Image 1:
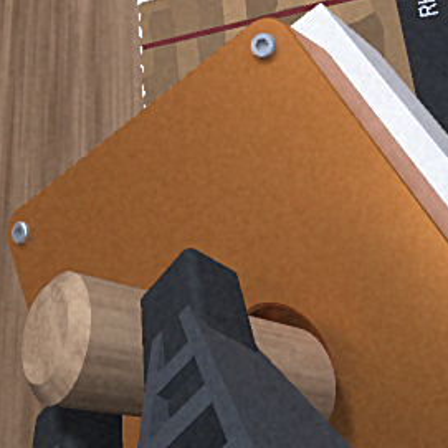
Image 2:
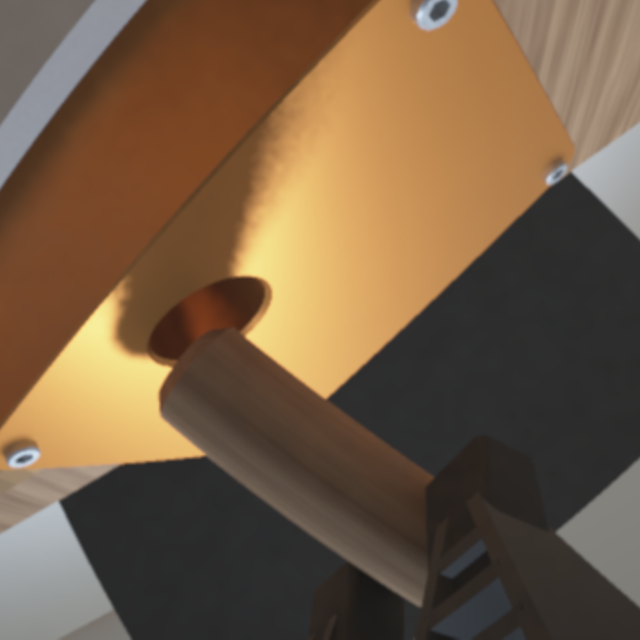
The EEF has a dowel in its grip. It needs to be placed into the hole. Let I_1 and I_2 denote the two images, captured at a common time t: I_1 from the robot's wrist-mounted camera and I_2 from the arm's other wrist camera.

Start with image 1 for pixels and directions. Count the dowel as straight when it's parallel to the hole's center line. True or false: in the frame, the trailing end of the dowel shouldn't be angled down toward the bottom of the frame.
False

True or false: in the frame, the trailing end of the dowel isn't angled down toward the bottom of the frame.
True

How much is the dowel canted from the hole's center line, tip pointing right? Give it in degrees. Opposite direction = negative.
+19

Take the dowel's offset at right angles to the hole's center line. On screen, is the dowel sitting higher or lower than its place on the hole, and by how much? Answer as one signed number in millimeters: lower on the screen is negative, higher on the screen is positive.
-1.2 mm

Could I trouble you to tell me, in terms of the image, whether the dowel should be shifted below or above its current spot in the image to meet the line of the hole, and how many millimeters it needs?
Above, 1.2 mm

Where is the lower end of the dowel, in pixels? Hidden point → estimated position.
(303, 381)

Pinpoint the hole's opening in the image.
(279, 361)

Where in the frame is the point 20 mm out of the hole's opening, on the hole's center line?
(221, 396)

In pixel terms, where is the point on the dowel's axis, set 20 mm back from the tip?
(203, 362)

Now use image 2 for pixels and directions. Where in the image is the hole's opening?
(211, 323)

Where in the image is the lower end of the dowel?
(186, 363)

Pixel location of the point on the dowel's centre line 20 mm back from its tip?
(326, 473)

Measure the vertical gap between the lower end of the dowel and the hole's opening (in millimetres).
3.2

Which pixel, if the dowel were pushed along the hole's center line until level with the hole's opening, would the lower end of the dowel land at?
(173, 341)

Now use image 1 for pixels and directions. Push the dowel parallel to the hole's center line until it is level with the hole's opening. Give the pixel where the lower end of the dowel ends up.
(310, 375)
